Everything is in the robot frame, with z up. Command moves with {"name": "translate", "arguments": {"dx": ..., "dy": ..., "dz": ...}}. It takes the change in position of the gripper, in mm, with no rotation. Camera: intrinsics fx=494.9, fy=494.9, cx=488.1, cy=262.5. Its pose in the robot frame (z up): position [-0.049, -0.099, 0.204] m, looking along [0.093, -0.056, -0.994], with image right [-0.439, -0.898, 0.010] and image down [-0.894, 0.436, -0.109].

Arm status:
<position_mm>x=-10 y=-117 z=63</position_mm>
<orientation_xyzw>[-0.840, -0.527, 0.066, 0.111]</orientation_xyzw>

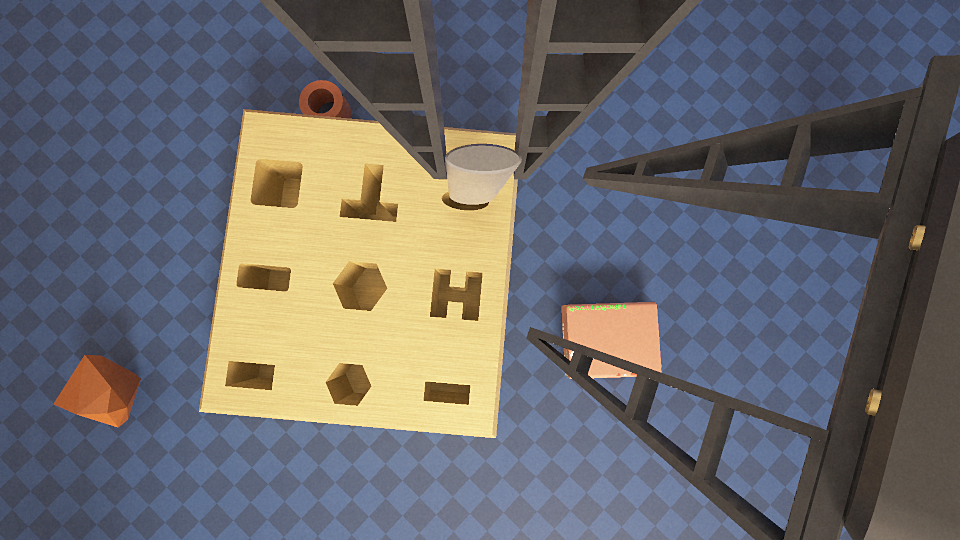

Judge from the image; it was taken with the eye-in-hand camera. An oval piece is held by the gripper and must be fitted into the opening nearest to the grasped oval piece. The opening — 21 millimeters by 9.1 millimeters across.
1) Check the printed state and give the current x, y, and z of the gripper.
x=-10 y=-117 z=63
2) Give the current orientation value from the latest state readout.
[-0.840, -0.527, 0.066, 0.111]
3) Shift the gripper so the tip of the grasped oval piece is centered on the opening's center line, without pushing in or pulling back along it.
{"name": "translate", "arguments": {"dx": 2, "dy": 3, "dz": 0}}
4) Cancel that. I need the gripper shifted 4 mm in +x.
{"name": "translate", "arguments": {"dx": 4, "dy": 0, "dz": 0}}
